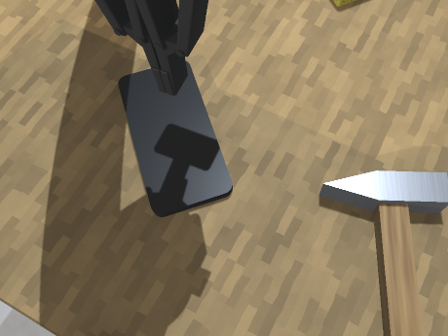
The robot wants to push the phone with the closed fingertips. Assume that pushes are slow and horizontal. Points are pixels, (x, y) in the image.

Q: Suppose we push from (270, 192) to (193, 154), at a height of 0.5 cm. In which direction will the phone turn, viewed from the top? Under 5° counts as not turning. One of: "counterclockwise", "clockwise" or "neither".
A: clockwise
